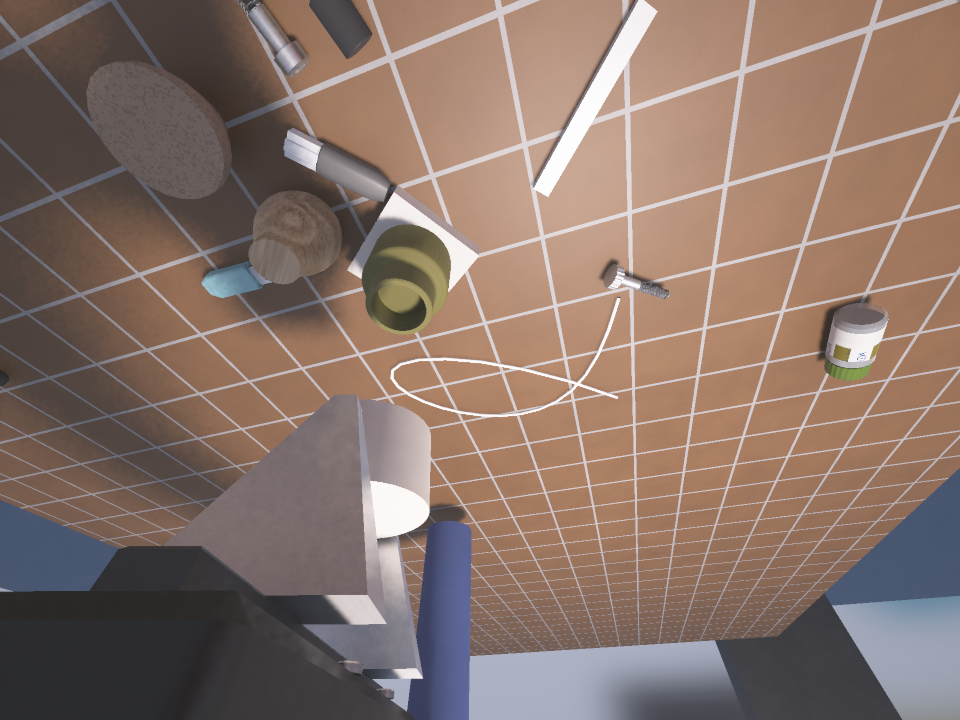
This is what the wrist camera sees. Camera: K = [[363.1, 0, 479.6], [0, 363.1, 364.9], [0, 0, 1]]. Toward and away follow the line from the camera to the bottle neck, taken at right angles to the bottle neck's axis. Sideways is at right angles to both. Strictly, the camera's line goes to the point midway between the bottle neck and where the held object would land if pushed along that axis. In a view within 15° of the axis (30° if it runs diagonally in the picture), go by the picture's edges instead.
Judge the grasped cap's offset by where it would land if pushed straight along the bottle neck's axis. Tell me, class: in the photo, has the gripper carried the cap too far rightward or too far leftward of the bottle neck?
It has carried it too far rightward.
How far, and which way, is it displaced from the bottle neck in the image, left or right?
3 mm right
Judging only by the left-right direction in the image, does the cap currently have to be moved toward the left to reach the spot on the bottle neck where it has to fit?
Yes
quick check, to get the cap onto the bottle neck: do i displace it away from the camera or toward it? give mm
away from the camera, 2 mm
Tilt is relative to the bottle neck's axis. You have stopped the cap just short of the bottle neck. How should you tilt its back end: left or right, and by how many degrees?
Left, 4.8°
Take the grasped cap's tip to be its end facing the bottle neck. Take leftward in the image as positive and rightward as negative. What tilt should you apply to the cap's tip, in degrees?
-4.8°
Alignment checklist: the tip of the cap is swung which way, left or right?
left
